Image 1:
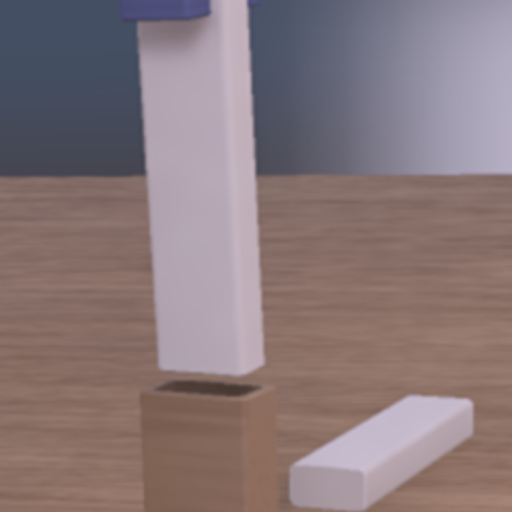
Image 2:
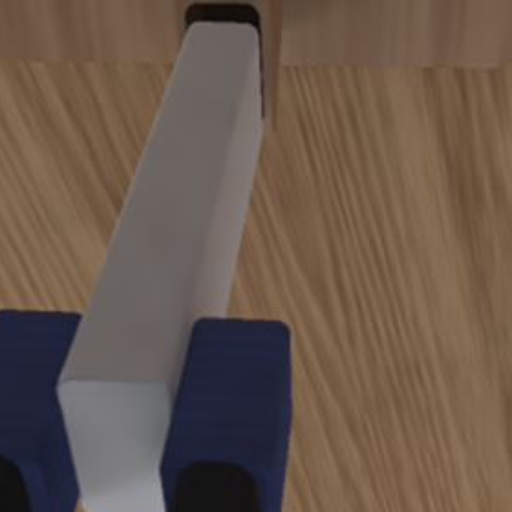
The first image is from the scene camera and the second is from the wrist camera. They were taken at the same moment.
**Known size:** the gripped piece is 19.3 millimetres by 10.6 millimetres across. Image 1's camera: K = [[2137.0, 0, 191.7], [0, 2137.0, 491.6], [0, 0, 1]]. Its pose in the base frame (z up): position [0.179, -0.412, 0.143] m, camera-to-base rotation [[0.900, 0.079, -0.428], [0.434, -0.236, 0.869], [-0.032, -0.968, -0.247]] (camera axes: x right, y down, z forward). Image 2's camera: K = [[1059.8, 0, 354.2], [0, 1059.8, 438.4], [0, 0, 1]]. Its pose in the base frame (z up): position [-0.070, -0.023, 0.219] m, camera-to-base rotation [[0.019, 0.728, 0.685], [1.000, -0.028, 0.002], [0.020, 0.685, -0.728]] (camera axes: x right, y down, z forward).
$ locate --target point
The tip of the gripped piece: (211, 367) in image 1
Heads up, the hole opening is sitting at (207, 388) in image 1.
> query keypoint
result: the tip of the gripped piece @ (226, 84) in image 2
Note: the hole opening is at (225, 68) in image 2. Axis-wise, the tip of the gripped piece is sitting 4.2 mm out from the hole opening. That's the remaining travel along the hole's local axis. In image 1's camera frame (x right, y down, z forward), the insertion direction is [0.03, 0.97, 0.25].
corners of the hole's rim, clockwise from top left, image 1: (149, 390), (176, 379), (266, 386), (240, 397)
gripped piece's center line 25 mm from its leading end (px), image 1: (204, 241)
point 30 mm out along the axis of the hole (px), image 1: (203, 235)
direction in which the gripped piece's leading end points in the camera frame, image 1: [0.06, 0.95, 0.29]
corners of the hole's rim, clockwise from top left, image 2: (183, 2), (260, 3), (264, 128), (194, 127)
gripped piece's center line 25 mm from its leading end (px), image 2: (204, 165)
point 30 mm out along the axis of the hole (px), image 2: (210, 163)
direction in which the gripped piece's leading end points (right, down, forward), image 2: [0.03, -0.69, 0.73]
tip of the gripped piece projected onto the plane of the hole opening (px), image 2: (228, 72)
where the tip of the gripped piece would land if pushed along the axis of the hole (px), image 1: (212, 388)
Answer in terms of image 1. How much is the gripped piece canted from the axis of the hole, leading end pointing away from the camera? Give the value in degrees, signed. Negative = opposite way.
+3
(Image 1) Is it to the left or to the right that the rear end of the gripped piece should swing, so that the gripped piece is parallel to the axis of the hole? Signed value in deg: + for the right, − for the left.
+1
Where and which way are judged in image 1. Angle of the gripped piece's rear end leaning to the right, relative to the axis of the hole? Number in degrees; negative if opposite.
-1
